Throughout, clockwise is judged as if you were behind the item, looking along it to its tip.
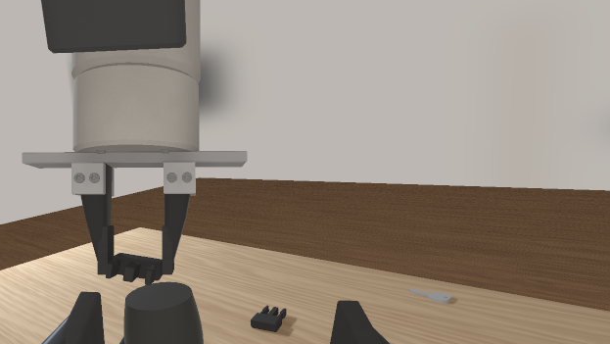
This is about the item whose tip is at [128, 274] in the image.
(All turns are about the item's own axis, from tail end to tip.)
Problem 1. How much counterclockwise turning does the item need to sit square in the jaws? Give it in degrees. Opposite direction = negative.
-9
